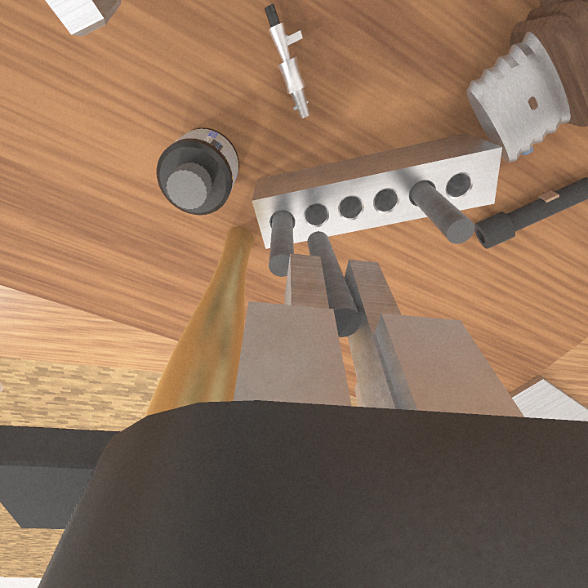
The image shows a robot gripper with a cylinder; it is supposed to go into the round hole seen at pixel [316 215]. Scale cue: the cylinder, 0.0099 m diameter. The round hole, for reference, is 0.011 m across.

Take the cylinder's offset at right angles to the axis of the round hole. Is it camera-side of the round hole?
No.
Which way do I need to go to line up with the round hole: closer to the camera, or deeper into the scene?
Closer to the camera.
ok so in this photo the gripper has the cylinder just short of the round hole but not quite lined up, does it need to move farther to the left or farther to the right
farther to the right
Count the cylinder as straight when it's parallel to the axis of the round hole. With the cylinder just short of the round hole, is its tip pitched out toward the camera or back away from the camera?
Back away from the camera
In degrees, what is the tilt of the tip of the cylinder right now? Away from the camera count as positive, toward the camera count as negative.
+5.8°
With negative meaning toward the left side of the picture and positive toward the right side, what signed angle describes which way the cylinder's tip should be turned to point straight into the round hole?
+2.8°
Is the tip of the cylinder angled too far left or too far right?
Too far left
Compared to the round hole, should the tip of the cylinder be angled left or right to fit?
Right.
